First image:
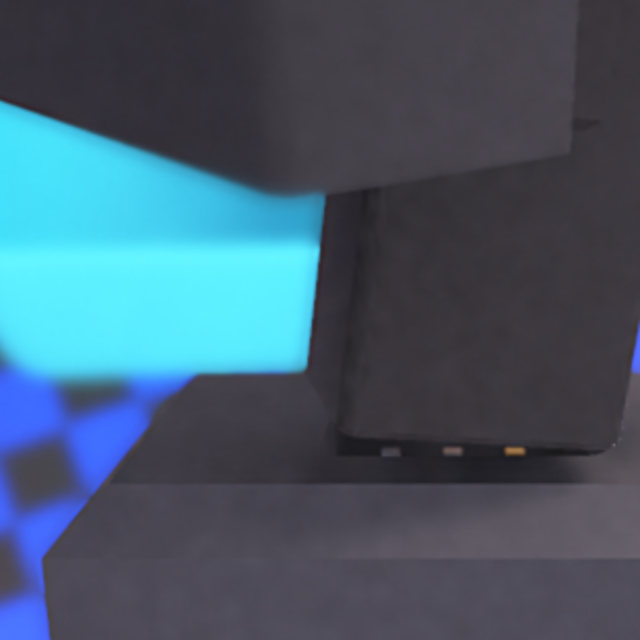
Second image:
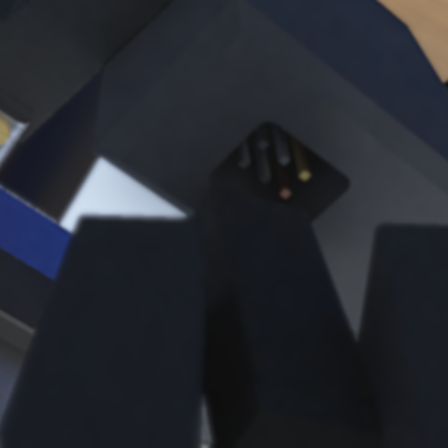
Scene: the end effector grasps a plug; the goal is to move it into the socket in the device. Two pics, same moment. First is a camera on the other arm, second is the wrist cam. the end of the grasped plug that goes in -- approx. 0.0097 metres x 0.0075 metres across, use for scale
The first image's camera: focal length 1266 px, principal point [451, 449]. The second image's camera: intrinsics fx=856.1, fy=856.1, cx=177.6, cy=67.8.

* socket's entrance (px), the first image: [462, 423]
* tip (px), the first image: [455, 412]
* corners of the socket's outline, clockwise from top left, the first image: [336, 395], [586, 395], [610, 456], [317, 456]
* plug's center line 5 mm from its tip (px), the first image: [476, 271]
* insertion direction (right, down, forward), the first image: [0.00, 0.95, 0.31]
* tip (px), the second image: [241, 227]
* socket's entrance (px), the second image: [279, 181]
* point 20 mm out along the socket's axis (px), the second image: [315, 353]
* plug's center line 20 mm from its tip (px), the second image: [297, 429]
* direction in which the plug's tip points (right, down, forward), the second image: [-0.13, -0.52, 0.85]
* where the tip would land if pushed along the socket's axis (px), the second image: [239, 215]
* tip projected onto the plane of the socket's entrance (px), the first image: [455, 463]

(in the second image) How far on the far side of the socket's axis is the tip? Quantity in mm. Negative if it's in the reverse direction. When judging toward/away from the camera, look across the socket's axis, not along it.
3

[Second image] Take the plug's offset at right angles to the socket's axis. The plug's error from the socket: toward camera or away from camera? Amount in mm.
Away from camera, 3 mm.

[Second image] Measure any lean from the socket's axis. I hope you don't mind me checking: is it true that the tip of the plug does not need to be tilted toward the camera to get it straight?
Yes

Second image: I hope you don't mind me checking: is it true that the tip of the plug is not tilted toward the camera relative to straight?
No

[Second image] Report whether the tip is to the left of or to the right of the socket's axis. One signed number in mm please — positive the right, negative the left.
-4

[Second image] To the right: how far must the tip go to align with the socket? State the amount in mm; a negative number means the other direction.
4

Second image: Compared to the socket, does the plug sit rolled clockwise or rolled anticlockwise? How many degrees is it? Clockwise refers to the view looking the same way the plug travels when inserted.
anticlockwise, 15°

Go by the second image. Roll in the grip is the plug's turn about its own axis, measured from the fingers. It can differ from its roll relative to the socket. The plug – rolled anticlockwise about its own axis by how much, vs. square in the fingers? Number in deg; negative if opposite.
-25

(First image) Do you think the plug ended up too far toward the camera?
Yes

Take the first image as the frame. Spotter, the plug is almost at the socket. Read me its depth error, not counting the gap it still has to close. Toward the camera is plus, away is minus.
+5 mm
